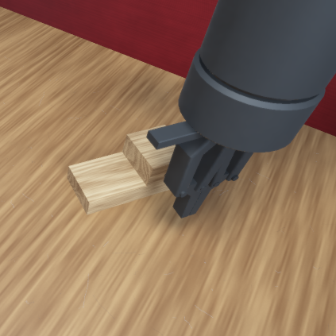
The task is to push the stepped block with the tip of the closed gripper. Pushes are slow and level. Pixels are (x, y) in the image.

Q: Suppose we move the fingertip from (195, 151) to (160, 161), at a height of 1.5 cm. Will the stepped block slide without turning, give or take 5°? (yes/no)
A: yes

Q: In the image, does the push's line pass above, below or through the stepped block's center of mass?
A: Through it

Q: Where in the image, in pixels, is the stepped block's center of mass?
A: (135, 168)
